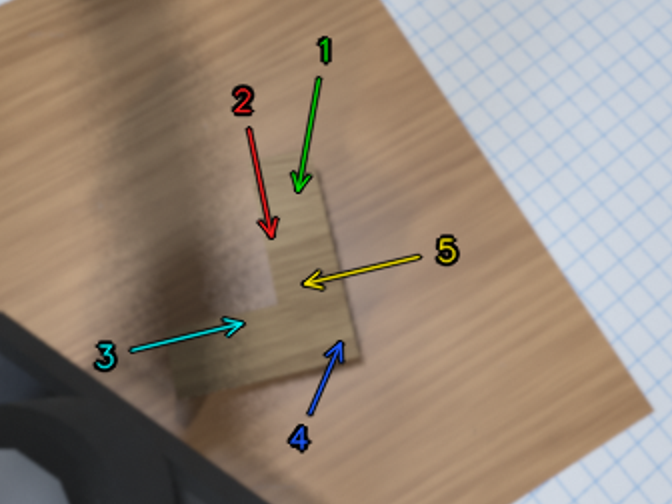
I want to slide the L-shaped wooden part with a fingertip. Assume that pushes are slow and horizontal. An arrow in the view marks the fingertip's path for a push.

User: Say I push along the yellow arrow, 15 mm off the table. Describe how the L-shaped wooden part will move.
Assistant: It slides along with almost no turn.
